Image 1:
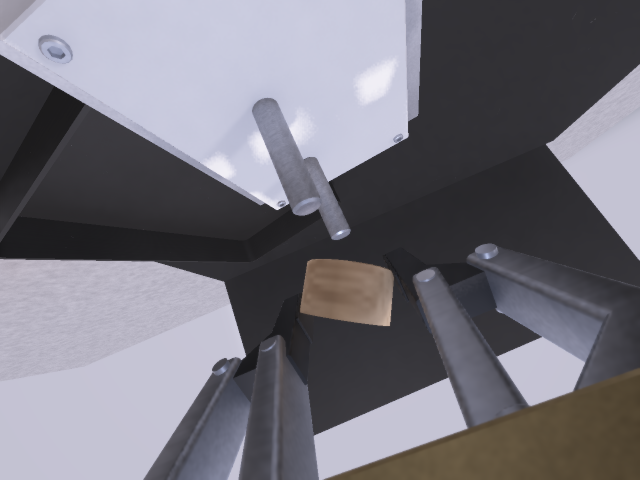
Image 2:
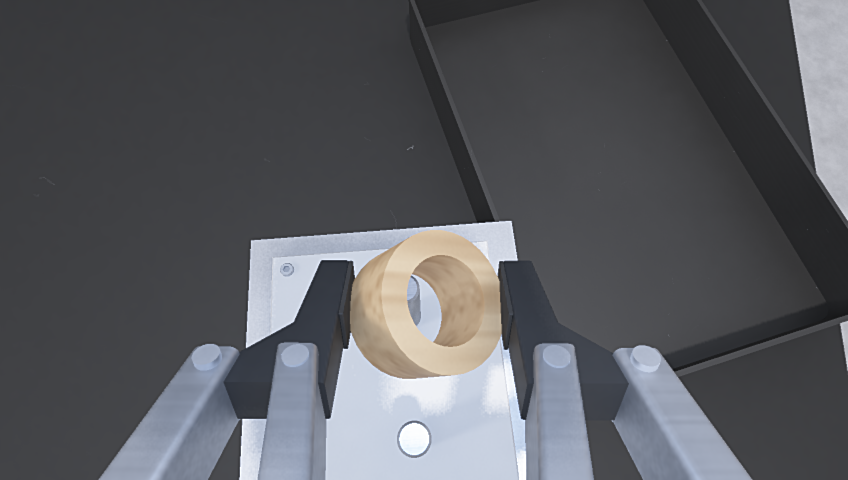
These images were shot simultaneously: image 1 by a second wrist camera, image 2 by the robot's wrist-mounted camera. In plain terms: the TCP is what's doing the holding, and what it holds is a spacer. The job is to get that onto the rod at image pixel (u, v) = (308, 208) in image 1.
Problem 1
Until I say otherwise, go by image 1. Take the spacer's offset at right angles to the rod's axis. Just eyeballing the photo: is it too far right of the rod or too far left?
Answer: It's too far right.
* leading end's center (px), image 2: (407, 312)
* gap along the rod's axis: 14 mm
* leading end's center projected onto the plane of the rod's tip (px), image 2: (409, 324)
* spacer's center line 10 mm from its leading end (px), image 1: (346, 297)
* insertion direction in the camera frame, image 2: [0.00, 0.36, 0.93]
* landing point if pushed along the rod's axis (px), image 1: (333, 231)
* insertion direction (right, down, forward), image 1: [-0.38, -0.88, 0.30]

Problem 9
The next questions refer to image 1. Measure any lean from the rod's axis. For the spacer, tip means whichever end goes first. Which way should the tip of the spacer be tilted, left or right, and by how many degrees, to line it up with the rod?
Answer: Left, 31 degrees

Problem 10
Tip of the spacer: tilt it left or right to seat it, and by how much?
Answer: Left by 31°
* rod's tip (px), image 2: (414, 439)
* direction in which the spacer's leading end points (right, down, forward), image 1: [0.14, -0.96, 0.22]
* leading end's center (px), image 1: (350, 267)
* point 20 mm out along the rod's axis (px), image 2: (412, 441)
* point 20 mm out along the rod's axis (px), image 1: (338, 277)
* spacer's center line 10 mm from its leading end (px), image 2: (429, 305)

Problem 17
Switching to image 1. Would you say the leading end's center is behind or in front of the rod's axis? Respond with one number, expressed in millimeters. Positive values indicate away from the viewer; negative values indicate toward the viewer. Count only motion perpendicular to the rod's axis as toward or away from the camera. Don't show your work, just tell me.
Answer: 27

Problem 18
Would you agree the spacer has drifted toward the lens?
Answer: No
